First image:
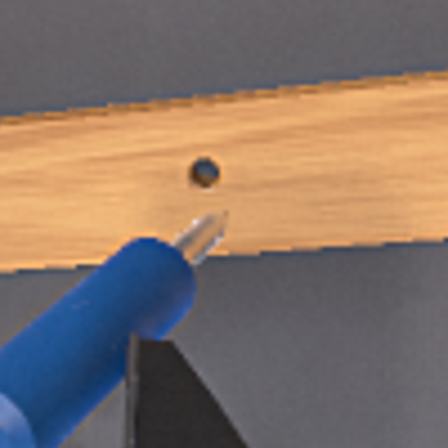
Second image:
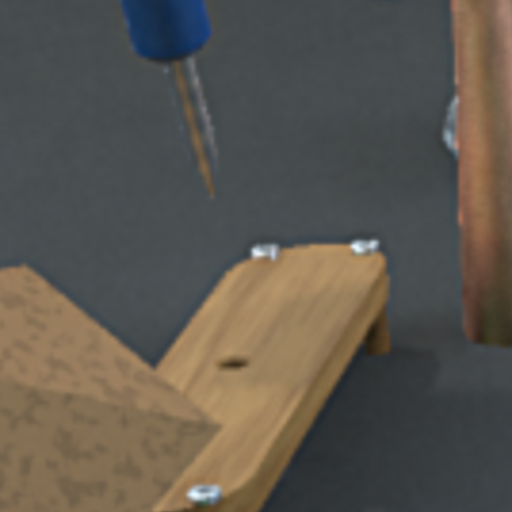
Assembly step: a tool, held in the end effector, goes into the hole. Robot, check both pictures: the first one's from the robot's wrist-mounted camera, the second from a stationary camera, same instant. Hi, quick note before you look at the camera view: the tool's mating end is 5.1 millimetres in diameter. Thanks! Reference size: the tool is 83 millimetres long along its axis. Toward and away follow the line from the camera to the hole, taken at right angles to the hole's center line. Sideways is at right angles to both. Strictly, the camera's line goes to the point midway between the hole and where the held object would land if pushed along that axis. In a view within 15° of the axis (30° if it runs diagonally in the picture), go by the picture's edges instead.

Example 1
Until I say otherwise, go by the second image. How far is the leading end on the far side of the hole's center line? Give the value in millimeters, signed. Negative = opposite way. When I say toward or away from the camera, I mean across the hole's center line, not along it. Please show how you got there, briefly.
The second image: leading end at (213, 195), hole at (234, 361)
The first image: leading end at (226, 213), hole at (204, 174)
Let g be the gap along the axis, d the offset away from the second image's camera, and s the offset to the right in the second image
s ≈ 0.5 mm
In the second image it looks 29.5 mm out along the axis: 0.94 g + 0.33 d = 29.5
In the first image it looks 4.1 mm out along the axis: 0.38 g - 0.72 d + 0.58 s = 4.1
Solving: g = 28.0 mm, d = 9.5 mm
So: 9.5
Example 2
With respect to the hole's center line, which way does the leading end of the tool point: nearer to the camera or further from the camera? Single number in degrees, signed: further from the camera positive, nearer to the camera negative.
10
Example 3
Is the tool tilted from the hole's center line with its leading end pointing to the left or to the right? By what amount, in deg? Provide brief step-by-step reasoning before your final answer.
Leading end at (213, 195)
30 mm back along its center line: (173, 44)
If it were straight, that would be at (190, 31)
The difference has a component of 18.5 px to the left
At about 5.88 px/mm, that's 18.5 / 5.88 = 3.1 mm
Its tail end leans asin(3.1 / 30) = 6° that way, so its leading end points to the right
So: right, 6 degrees
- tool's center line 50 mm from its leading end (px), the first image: (98, 331)
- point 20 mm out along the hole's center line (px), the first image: (184, 212)
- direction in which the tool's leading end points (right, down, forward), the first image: [0.42, -0.24, 0.87]
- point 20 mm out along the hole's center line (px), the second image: (218, 254)
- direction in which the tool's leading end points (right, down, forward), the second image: [0.15, 0.86, 0.48]
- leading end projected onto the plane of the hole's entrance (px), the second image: (234, 344)
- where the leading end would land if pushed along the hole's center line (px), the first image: (249, 159)
